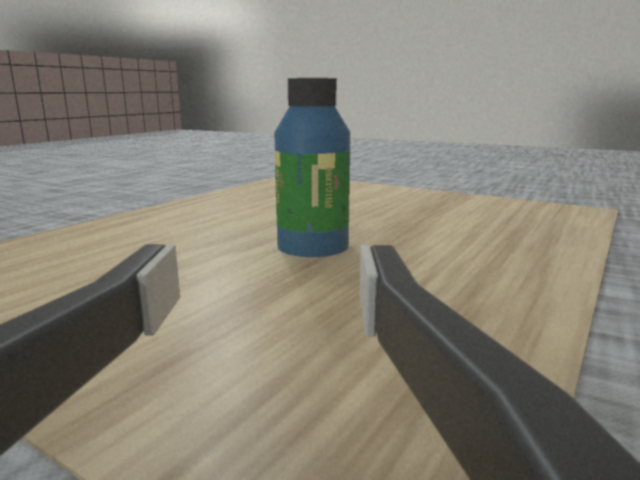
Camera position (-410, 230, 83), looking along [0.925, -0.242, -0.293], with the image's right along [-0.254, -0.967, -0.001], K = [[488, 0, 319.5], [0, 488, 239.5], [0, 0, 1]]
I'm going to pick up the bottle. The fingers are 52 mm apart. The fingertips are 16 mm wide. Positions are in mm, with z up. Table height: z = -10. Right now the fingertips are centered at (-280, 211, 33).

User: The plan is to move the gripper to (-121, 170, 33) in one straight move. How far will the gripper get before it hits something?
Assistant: About 145 mm

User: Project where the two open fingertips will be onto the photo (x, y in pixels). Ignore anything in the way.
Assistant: (251, 175) and (337, 175)

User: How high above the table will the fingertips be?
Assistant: 43 mm

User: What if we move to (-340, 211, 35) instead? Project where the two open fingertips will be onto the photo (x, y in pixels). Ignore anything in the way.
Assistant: (172, 381) and (476, 383)

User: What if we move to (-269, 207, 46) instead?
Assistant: (188, 219) and (361, 219)

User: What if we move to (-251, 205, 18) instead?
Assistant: (199, 282) and (347, 282)

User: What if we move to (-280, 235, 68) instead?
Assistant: (70, 153) and (274, 154)
